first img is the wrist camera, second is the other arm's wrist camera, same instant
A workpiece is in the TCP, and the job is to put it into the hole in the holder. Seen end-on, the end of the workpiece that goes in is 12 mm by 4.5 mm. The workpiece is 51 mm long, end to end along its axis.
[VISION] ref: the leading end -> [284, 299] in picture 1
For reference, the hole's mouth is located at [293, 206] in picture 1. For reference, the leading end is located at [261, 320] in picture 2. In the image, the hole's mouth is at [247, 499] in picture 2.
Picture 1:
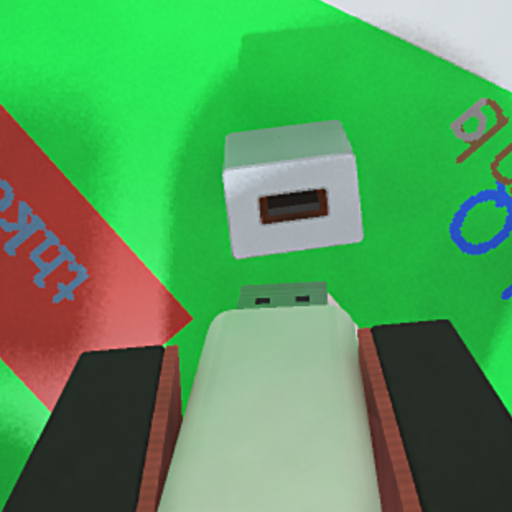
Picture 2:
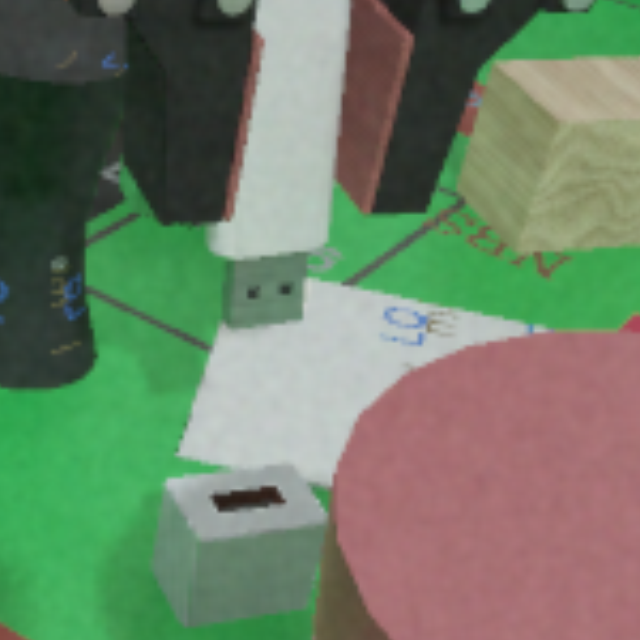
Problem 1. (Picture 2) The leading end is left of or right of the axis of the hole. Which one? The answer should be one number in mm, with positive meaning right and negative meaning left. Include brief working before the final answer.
Leading end at [261, 320], hole at [247, 499]
Gap along the axis ≈ 33.7 mm
Pushed straight in, it lands at [225, 494]
Its miss has a component of 22.6 px left
Scale that way ≈ 5.8 px/mm
Offset = 22.6 / 5.8 = 3.9 mm
Final answer: -3.9

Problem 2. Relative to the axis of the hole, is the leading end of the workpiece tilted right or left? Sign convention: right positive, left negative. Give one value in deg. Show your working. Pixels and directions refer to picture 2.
Leading end at [261, 320]
30 mm back along its center line: [275, 120]
If it were straight, that would be at [300, 129]
The difference has a component of 26.6 px left
At about 7.08 px/mm, that's 26.6 / 7.08 = 3.8 mm
Its back end leans asin(3.8 / 30) = 7° that way, so its leading end points right
Final answer: +7

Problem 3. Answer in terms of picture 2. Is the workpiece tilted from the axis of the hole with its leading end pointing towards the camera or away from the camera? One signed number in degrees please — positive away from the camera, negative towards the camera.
-5

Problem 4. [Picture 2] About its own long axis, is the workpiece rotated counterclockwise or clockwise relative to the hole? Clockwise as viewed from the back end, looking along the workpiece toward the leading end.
Clockwise
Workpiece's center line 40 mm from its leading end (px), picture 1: [271, 501]
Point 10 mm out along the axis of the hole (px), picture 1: [297, 231]
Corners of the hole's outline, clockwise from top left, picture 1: [258, 197], [326, 187], [329, 215], [261, 224]
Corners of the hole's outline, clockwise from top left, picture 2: [208, 494], [275, 485], [287, 504], [219, 513]
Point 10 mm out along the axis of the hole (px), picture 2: [258, 451]
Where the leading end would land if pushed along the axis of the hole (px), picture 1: [274, 198]

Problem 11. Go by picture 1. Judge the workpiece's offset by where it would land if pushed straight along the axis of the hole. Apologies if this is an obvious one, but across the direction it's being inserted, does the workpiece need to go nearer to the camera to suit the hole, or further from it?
further
